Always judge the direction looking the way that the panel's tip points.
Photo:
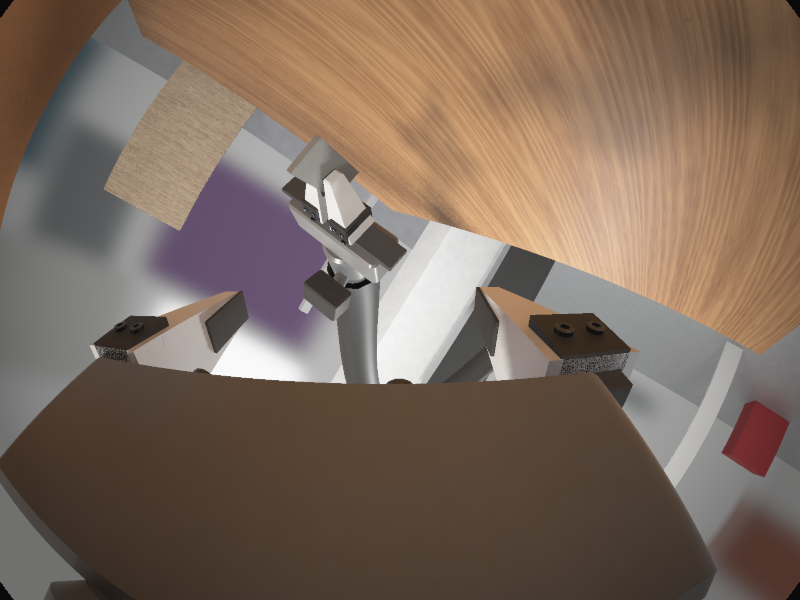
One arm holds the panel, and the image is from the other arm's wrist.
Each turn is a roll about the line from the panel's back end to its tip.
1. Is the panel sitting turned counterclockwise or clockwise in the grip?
Counterclockwise
